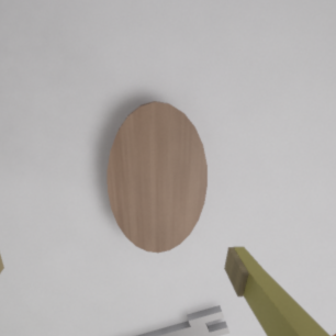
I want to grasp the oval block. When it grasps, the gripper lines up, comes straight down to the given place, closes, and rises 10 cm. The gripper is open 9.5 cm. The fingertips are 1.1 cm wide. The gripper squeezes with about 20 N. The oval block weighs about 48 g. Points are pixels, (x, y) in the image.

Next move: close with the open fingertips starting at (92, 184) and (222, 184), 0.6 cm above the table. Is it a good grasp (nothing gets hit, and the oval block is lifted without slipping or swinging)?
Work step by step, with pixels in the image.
Way in: clear.
The fingers overlap it by 0.8 cm from their tips.
Width at the pads: 7.0 cm
Once gripped, the pads press on it head-on.
Weight: about 48 g
Center of mass: (156, 185), 0.3 cm horizontally from the middle of where it's gripped
The pads can hold that.
Answer: Yes
